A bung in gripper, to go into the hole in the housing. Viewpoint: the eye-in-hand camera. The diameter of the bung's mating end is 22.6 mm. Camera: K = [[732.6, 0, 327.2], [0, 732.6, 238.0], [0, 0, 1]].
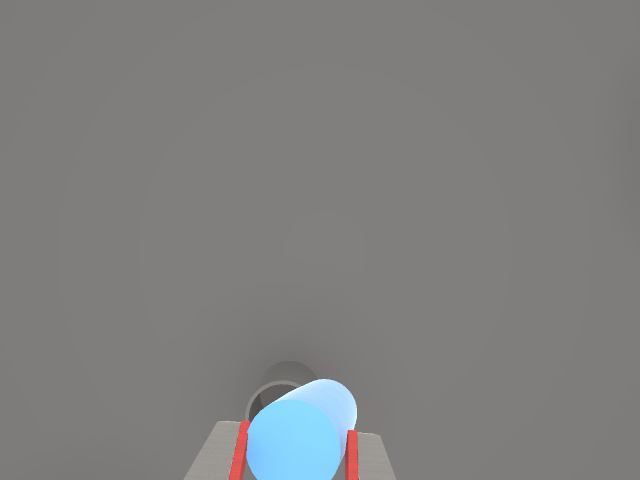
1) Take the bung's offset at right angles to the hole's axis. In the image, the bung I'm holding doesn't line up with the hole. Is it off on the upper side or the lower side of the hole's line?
upper

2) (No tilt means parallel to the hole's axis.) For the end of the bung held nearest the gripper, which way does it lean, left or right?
left

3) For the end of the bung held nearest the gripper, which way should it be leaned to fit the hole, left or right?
right

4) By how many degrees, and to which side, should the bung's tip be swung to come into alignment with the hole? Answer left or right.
11 degrees, left

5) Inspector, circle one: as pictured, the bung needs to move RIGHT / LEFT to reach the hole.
Left
